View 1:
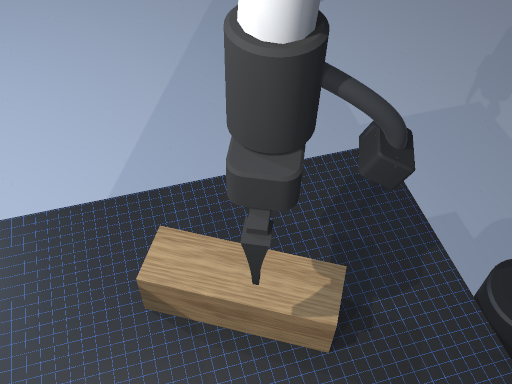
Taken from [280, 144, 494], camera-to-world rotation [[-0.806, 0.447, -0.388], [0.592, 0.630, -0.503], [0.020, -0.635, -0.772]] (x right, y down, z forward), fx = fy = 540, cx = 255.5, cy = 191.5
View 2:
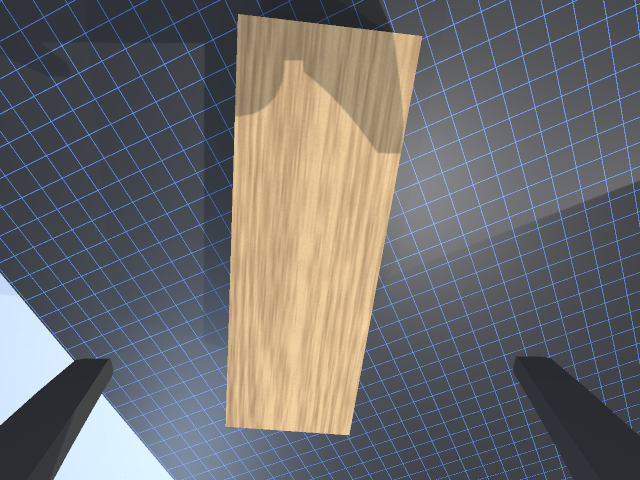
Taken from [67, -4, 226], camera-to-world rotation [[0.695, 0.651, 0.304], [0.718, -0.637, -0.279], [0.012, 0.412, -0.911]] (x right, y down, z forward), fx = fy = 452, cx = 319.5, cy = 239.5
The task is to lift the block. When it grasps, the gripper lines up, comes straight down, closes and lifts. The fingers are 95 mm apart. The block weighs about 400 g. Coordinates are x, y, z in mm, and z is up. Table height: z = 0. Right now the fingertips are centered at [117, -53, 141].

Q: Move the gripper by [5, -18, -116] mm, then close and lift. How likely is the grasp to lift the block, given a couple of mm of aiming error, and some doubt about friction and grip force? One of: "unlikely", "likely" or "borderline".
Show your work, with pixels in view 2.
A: Open fingertips: [197, 232] and [394, 232]
Their height above the table: 26 mm
Way in: clear.
The fingers overlap it by 32 mm from their tips.
Width at the pads: 63 mm
Once gripped, the pads press on it about 5° from head-on.
Weight: about 400 g
Center of mass: [306, 240], 4 mm horizontally from the middle of where it's gripped
The pads can hold that.
Answer: likely

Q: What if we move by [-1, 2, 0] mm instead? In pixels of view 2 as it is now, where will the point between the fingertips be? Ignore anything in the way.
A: [316, 356]

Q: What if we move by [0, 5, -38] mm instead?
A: [325, 274]
